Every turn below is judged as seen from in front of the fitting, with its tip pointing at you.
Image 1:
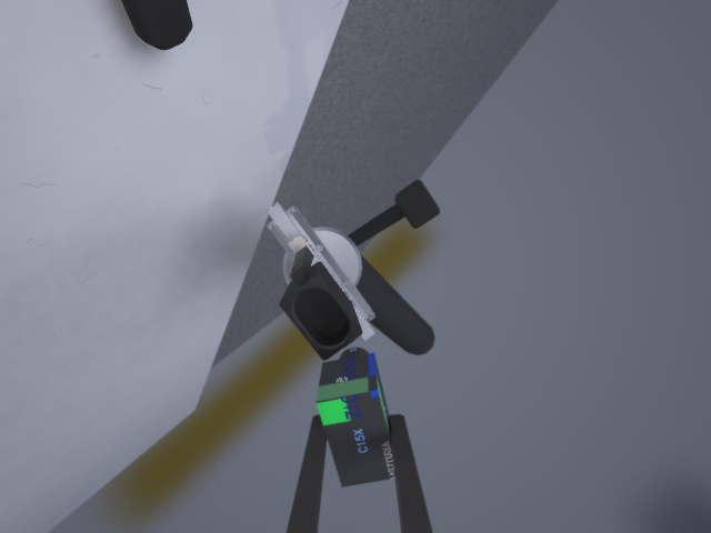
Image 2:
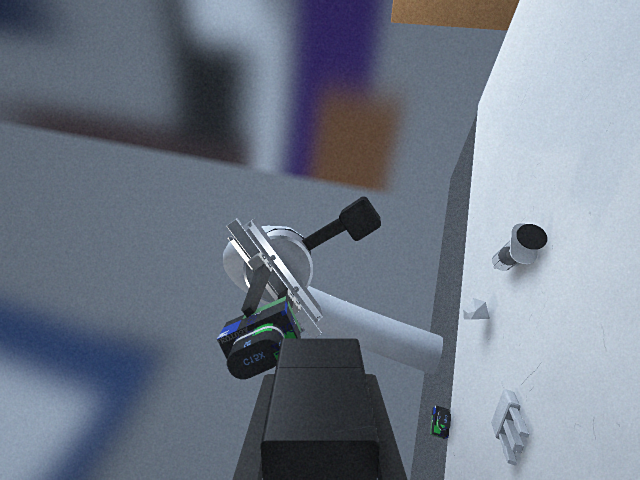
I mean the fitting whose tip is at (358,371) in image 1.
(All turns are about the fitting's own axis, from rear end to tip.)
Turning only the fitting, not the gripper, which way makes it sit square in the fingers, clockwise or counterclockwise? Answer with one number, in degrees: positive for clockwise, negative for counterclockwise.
-12
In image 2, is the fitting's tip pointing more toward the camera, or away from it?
Toward
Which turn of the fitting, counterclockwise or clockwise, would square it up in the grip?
Counterclockwise
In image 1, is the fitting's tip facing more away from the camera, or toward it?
Away
